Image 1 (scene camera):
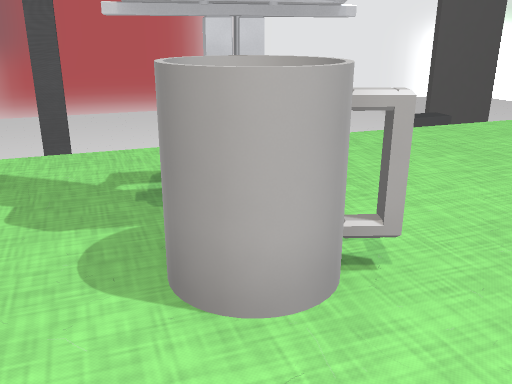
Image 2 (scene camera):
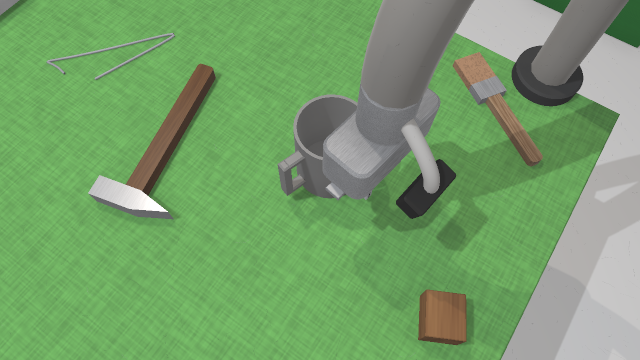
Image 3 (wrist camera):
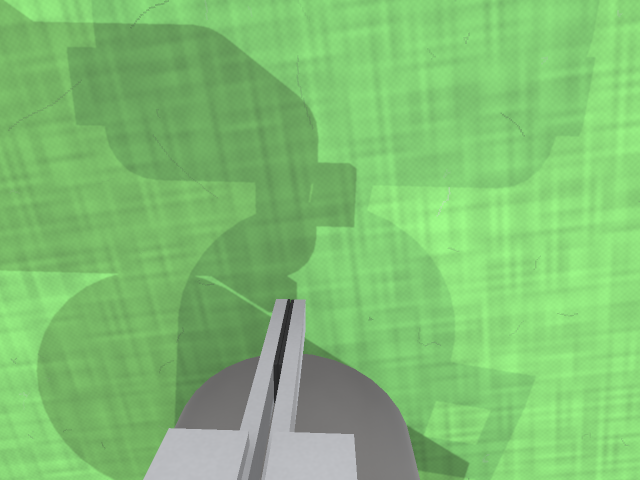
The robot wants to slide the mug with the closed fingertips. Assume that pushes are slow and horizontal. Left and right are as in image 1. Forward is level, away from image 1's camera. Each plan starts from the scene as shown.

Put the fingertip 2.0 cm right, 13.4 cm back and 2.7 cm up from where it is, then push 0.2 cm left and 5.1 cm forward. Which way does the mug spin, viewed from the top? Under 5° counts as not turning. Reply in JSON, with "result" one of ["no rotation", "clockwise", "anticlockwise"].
{"result": "no rotation"}

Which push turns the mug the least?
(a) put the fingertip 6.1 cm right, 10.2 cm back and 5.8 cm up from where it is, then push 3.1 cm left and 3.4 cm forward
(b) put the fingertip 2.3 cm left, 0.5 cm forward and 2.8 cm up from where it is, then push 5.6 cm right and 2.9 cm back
(a)

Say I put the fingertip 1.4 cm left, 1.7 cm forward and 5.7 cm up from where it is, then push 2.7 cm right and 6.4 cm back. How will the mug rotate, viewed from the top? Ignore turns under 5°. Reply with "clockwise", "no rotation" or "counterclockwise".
no rotation
